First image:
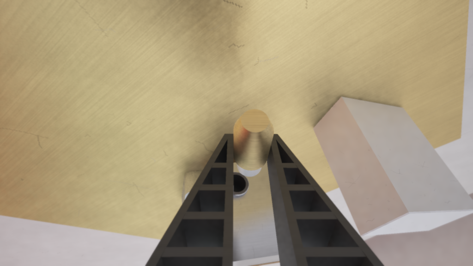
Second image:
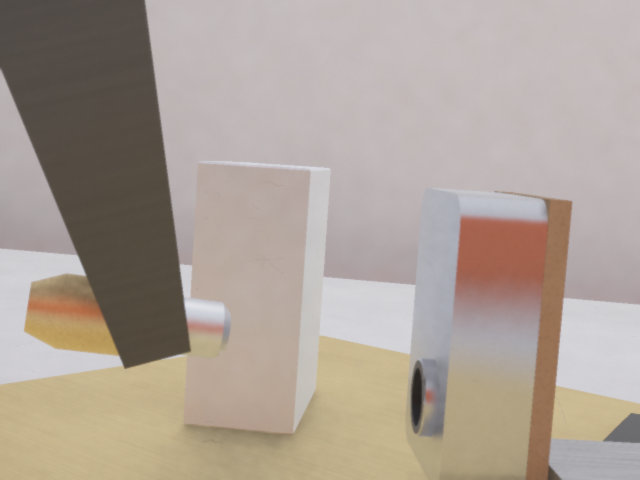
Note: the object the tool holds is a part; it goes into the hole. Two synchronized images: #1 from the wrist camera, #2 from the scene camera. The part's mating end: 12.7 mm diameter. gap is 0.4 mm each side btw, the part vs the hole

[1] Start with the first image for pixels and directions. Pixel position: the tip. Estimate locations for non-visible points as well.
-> (249, 166)

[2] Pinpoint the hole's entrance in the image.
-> (236, 183)

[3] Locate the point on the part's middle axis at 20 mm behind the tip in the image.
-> (251, 148)

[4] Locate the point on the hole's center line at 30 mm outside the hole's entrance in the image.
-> (245, 159)

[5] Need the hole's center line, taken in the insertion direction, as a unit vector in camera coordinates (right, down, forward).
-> [-0.18, 0.62, 0.76]

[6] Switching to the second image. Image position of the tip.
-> (226, 331)

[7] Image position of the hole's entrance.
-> (416, 396)

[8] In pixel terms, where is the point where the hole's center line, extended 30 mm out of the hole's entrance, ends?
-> (288, 390)

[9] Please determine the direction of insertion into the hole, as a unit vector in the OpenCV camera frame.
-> [1.00, 0.06, 0.07]

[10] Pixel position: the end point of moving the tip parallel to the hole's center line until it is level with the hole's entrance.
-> (424, 342)

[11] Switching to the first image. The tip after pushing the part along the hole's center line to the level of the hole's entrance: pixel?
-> (234, 202)

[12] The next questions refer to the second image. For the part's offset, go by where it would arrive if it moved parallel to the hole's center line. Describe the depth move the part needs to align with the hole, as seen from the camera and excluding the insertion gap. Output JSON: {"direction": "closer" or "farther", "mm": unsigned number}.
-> {"direction": "farther", "mm": 6.8}

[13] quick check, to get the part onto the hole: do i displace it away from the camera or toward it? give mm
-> away from the camera, 6.8 mm

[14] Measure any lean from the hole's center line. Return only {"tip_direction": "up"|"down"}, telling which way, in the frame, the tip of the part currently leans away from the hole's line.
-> {"tip_direction": "down"}

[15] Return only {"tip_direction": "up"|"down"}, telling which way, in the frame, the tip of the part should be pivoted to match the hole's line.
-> {"tip_direction": "up"}

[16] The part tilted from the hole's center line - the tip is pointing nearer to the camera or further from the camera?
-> further

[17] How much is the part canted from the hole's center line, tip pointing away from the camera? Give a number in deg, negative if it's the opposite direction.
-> 12
